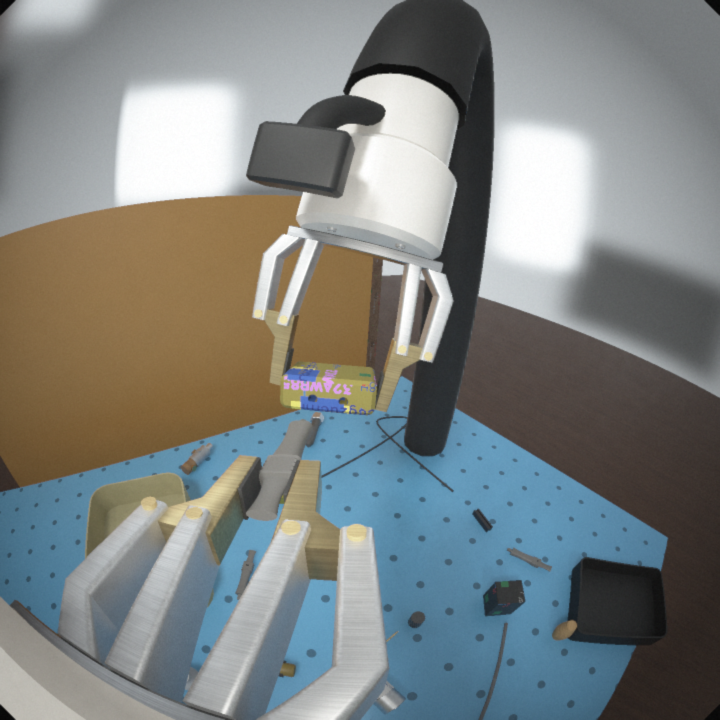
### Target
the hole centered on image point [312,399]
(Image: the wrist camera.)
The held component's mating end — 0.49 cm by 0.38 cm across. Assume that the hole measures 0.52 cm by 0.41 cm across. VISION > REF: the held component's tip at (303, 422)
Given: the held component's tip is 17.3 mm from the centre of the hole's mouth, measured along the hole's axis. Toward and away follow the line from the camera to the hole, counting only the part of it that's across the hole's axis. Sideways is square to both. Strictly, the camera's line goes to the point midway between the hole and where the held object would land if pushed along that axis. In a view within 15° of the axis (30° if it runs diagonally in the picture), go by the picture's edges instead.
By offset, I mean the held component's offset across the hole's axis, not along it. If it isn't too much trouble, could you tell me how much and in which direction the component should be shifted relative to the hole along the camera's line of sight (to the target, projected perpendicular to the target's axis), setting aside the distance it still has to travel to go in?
6.6 mm toward the camera

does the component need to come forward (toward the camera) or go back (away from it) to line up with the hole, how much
forward, 6.6 mm

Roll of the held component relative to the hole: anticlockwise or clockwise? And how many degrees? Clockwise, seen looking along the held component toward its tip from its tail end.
Can't tell exactly from this view: somewhere between 16 deg clockwise and 12 deg anticlockwise. A closer look or another angle would help.

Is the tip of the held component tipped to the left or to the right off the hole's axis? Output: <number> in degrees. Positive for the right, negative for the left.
0
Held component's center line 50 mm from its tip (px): (277, 478)
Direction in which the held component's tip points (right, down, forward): [0.01, -0.20, 0.98]
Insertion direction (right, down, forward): [0.02, -0.20, 0.98]
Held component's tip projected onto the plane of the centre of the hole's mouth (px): (309, 410)
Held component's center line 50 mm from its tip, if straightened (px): (276, 478)
